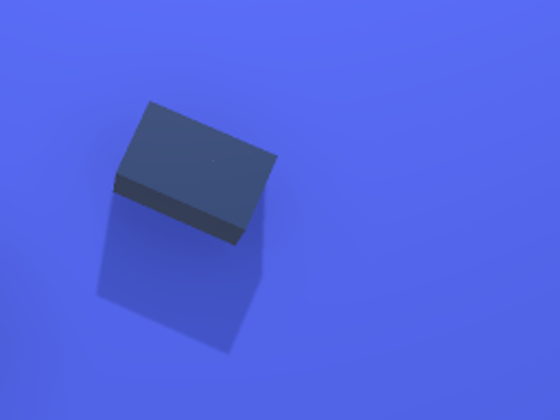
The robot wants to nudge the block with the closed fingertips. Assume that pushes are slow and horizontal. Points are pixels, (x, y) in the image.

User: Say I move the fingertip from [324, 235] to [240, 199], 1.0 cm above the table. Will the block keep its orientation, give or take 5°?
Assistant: Yes
